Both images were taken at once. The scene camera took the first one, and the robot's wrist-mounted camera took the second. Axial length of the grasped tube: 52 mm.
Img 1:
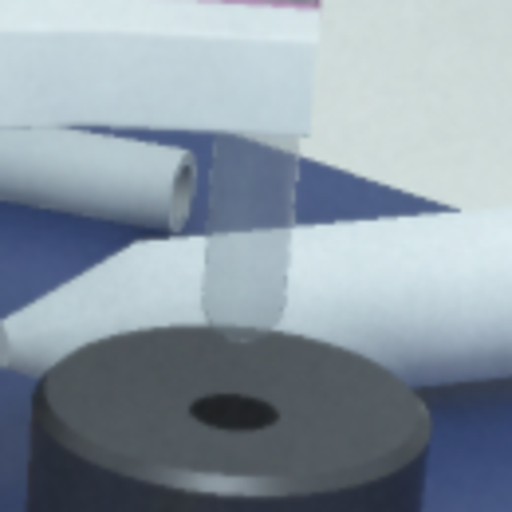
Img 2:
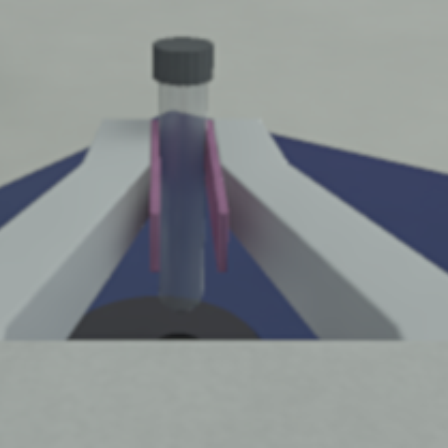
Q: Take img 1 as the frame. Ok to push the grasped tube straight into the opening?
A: Yes. It's lined up and straight, so guide it straight in.
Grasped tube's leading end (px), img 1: x=240, y=337
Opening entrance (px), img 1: x=234, y=412
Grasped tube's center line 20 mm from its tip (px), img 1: x=256, y=149
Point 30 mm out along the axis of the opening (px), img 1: x=257, y=133
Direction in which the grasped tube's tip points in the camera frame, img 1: [-0.06, 0.86, 0.50]
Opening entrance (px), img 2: x=179, y=346
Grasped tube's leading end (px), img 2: x=180, y=308
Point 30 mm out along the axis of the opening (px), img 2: x=180, y=204
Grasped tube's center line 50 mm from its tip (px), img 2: x=183, y=53
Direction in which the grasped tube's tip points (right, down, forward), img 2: [0.00, 0.94, 0.33]
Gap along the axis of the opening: 8.3 mm
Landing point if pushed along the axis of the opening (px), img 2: x=179, y=346
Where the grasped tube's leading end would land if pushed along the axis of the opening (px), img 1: x=234, y=413
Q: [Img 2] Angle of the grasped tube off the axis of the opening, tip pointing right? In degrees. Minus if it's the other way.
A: 0
